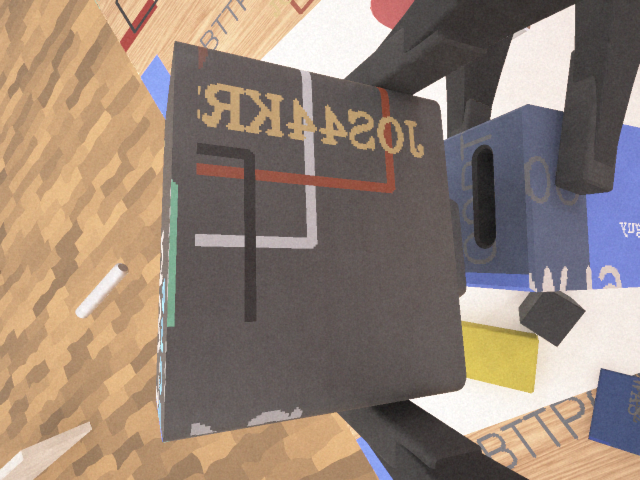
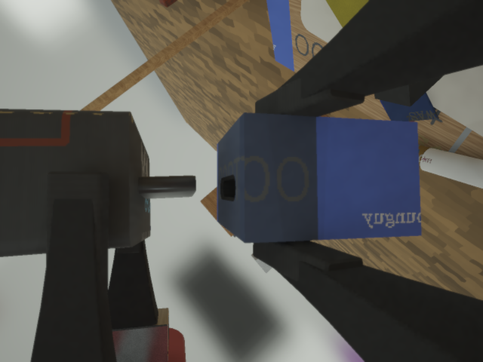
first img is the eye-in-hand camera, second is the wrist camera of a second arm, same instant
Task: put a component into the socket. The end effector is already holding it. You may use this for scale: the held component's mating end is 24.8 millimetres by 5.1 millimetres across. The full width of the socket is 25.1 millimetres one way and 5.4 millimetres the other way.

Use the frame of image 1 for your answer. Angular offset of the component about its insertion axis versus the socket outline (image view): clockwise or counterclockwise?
counterclockwise
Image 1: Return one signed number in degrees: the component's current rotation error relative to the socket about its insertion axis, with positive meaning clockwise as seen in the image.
-6
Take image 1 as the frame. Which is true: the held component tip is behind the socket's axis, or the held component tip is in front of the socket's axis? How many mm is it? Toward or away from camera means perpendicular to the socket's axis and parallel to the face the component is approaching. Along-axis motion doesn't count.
1 mm in front
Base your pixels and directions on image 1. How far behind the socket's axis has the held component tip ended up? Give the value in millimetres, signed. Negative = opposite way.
-1
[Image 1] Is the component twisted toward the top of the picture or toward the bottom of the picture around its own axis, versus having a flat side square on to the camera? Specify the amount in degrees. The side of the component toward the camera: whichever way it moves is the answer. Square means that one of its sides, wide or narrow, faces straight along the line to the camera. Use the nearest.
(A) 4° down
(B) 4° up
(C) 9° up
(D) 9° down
C
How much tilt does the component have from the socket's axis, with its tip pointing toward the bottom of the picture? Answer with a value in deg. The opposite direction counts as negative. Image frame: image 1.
+1
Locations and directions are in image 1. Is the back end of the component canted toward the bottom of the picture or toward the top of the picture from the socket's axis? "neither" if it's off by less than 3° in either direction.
neither
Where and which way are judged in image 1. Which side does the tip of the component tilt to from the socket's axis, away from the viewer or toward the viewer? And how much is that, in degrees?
2° away
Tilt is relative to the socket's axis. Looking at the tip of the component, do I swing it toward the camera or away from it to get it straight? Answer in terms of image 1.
Toward
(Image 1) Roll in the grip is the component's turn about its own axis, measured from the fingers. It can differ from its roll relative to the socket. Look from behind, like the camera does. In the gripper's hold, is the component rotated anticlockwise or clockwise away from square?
It's rotated anticlockwise by 9 degrees.
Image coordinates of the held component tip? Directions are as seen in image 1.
(455, 247)
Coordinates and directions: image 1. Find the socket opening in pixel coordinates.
(483, 196)
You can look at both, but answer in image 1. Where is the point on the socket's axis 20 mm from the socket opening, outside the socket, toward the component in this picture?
(419, 191)
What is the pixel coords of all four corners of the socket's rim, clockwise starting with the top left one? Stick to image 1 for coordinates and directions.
(473, 152), (490, 146), (493, 244), (477, 244)
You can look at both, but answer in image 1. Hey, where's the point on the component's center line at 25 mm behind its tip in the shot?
(368, 245)
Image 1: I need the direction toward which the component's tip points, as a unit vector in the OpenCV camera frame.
[0.91, 0.04, 0.41]
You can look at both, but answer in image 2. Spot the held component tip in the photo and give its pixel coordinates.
(193, 187)
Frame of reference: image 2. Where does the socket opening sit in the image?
(226, 188)
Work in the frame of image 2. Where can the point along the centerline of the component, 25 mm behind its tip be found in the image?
(114, 189)
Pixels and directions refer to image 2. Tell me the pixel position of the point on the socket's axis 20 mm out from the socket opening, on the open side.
(157, 188)
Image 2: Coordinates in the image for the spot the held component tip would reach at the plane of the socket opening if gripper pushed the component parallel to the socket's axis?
(220, 187)
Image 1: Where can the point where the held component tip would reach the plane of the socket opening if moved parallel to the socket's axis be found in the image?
(483, 247)
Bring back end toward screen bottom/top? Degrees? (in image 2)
Toward screen top, 2°
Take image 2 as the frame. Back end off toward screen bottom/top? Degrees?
Toward screen bottom, 2°
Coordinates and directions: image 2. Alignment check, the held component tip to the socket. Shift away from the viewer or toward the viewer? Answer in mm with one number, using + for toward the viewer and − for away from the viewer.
+13
